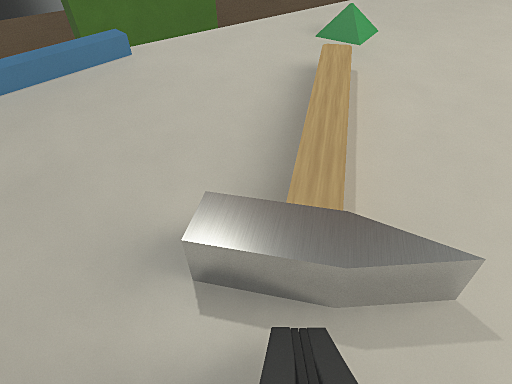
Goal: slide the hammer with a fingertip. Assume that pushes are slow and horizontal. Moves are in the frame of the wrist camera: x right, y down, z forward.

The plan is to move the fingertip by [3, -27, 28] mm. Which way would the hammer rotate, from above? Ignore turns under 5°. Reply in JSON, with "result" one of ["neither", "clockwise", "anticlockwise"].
{"result": "neither"}

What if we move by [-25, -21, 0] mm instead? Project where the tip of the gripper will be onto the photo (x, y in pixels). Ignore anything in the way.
[220, 277]

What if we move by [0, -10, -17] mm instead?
[306, 334]

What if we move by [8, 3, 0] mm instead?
[322, 350]
